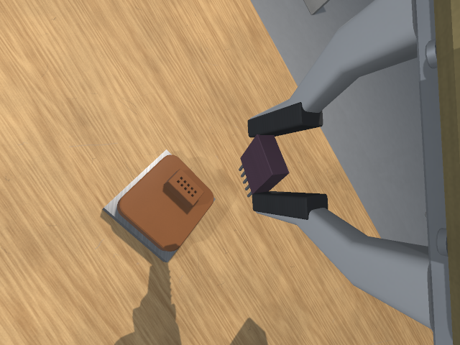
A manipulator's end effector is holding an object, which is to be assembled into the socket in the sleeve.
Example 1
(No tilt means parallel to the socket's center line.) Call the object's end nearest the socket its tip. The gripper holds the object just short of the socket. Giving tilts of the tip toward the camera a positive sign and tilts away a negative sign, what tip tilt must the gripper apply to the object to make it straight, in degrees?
+7°

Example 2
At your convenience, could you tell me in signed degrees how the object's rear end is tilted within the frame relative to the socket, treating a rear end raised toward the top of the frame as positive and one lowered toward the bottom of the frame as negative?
+17°

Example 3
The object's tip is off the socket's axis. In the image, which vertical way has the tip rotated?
Down

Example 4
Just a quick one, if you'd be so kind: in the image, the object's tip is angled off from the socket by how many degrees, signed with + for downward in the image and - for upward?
+17°

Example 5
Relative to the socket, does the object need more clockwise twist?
No.

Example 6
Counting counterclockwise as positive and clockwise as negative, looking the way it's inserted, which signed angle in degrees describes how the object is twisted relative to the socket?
-41°

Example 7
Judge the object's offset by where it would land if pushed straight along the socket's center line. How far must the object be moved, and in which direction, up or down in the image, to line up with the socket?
11 mm up

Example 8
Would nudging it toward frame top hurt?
No
